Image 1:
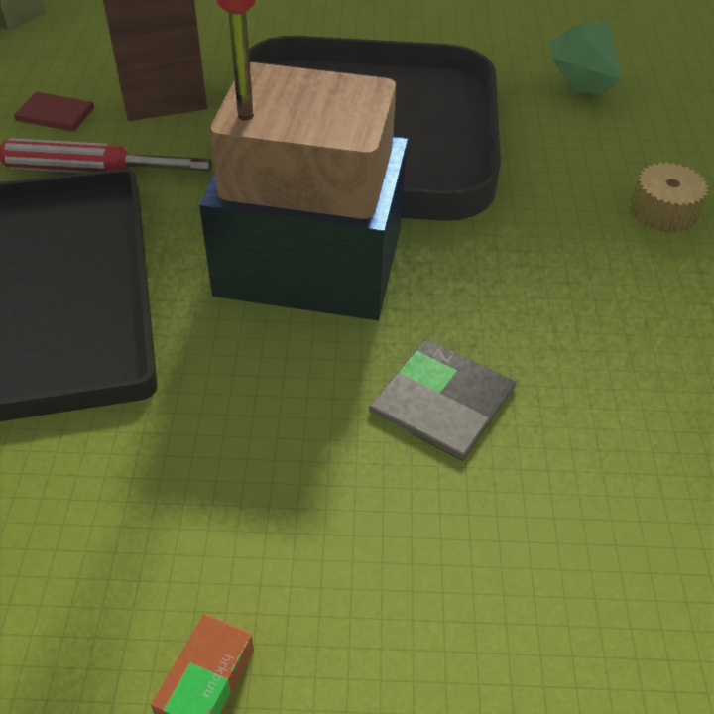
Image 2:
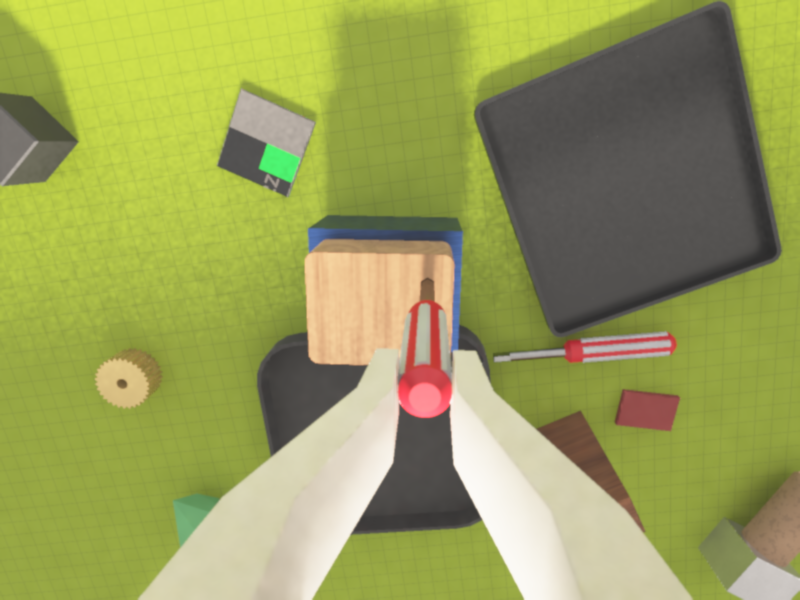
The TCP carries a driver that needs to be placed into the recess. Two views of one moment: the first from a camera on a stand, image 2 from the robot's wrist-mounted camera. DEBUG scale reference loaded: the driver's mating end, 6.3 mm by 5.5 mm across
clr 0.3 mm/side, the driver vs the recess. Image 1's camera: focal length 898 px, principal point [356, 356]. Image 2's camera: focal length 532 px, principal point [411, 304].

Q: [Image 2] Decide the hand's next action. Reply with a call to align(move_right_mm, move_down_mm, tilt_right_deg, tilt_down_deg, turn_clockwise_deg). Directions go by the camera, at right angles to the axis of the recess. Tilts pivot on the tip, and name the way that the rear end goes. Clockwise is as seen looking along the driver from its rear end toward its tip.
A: align(0.0, 0.0, 0, 0, 0)
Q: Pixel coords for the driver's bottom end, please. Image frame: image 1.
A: [245, 113]
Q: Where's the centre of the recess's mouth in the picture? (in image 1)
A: [245, 115]
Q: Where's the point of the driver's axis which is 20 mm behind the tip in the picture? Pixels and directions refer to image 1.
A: [241, 67]
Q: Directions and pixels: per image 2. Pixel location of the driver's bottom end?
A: [427, 285]
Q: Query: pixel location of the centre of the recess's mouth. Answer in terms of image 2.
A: [427, 285]
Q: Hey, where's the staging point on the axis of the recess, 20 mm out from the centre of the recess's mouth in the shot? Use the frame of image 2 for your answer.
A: [427, 297]
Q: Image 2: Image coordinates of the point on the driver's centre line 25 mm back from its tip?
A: [427, 301]
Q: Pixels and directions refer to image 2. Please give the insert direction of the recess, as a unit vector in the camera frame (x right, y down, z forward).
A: [0.03, -0.29, 0.96]
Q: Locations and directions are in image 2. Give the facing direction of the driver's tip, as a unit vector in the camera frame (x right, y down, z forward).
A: [0.04, -0.29, 0.96]
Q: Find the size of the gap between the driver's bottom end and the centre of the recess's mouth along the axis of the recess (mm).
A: 1.0
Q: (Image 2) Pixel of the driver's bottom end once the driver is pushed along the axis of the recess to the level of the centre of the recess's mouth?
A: [427, 285]
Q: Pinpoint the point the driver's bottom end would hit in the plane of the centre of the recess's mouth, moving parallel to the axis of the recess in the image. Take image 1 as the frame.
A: [245, 115]
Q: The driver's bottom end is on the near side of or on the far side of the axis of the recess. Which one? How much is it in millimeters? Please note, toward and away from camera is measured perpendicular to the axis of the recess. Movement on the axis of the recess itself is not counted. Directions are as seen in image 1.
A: 0.0 mm
